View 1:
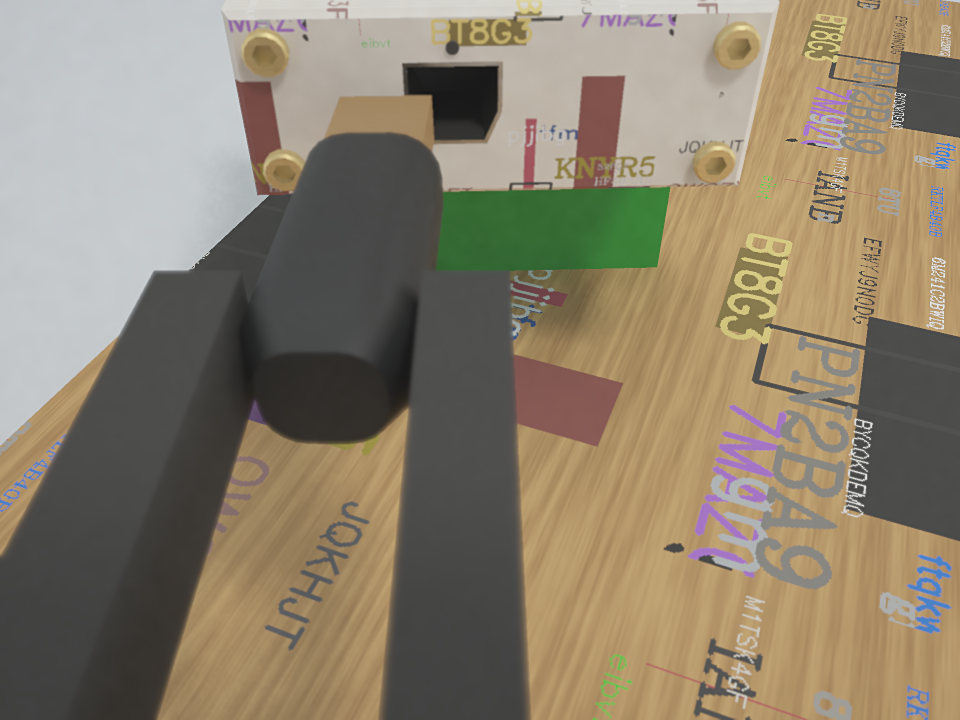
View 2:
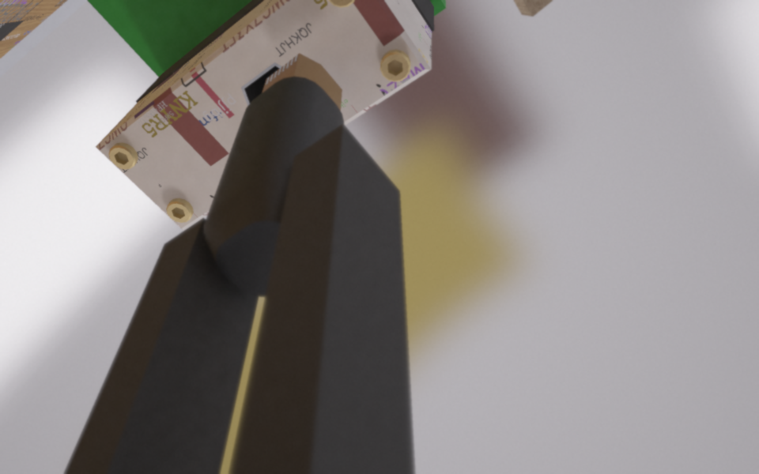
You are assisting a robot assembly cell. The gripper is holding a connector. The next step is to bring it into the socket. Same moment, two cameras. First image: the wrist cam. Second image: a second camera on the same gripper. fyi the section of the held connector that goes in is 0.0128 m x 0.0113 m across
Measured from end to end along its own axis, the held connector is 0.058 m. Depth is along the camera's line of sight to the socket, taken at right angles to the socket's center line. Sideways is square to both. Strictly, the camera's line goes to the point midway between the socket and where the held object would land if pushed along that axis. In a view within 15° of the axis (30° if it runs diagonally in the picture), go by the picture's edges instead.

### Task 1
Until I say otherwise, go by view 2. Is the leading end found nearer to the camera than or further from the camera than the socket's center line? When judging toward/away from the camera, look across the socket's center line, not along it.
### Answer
nearer

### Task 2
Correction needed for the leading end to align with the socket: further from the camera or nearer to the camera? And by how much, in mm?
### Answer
further, 9 mm

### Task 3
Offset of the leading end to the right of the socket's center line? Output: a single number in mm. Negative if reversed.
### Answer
4

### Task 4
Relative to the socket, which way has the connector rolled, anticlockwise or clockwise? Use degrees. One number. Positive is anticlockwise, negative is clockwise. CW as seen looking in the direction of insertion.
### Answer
1

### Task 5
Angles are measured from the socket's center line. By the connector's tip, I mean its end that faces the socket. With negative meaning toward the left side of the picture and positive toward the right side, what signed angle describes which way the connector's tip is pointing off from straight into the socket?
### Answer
-5°

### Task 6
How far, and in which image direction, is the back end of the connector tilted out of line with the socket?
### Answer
5° to the right
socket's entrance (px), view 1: (453, 104)
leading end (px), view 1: (389, 133)
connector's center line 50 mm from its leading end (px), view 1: (335, 345)
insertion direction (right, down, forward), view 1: [-0.04, -0.67, 0.74]
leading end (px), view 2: (301, 86)
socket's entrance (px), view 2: (277, 98)
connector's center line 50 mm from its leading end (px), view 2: (273, 225)
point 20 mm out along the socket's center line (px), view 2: (256, 138)
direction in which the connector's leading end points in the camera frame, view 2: [-0.02, -0.60, 0.80]
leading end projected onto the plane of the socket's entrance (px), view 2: (307, 73)
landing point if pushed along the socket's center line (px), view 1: (391, 109)

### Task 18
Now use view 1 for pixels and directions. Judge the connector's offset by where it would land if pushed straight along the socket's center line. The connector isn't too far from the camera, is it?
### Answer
Yes, it is.

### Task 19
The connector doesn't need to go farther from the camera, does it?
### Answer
No, it doesn't.
